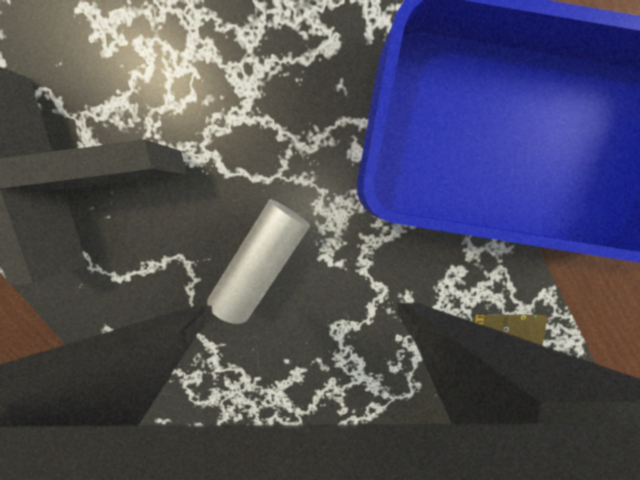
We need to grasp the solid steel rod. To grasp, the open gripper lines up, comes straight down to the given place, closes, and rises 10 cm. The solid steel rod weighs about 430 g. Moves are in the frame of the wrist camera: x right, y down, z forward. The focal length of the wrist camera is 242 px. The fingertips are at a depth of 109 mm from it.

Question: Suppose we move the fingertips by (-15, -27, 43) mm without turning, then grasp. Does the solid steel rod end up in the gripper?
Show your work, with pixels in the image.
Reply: Open fingertips: (220, 247) and (351, 245)
Their height above the table: 20 mm
Way in: clear.
The fingers overlap it by 10 mm from their tips.
They meet a corner or a slope.
That's too steep for friction to hold.
Answer: No
